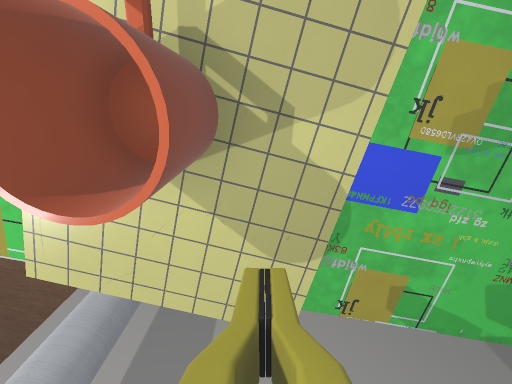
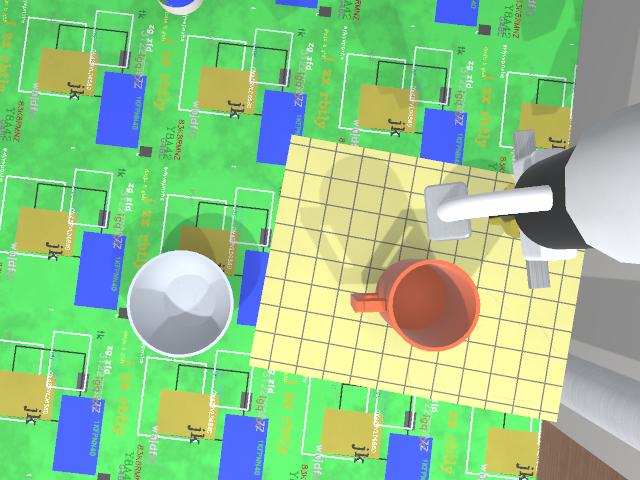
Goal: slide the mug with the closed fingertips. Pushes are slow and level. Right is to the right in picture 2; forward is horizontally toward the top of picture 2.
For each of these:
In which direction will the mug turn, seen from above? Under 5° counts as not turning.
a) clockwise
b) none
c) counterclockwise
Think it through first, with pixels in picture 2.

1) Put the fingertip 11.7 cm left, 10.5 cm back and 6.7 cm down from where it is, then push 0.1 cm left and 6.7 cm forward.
Center of mass: (414, 299)
Path: (356, 328) to (356, 260)
Looking along the push, its line passes 5.6 cm left of the center of mass.
Pushing on the left turns it clockwise.
Answer: a
